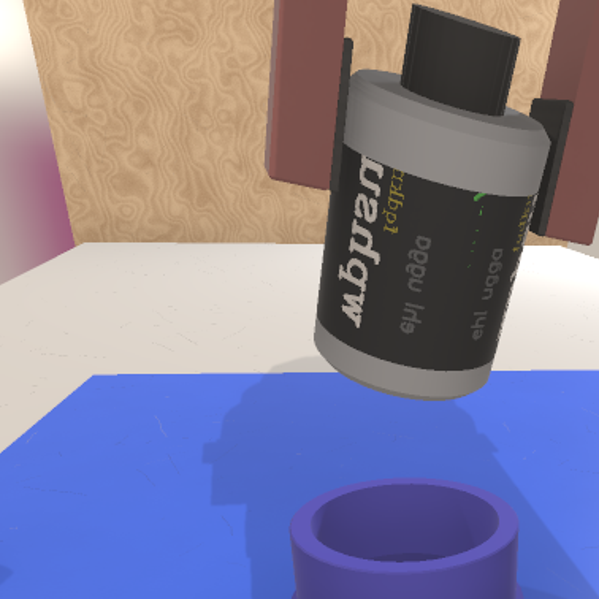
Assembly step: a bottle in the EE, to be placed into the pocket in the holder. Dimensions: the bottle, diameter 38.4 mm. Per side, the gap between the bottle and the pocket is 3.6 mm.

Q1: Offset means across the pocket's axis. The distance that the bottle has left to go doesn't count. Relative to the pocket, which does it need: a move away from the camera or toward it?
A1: away
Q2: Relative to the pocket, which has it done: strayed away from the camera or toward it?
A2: toward
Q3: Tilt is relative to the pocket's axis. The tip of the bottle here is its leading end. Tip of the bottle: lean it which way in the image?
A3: Right
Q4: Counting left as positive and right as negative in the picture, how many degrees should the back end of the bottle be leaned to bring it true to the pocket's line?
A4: 12°
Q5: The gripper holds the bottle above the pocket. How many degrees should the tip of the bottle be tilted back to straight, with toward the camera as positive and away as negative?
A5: +11°
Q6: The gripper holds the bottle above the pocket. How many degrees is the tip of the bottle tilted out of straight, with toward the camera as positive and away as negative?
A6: -11°
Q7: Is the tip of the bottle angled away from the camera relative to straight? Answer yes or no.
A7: yes
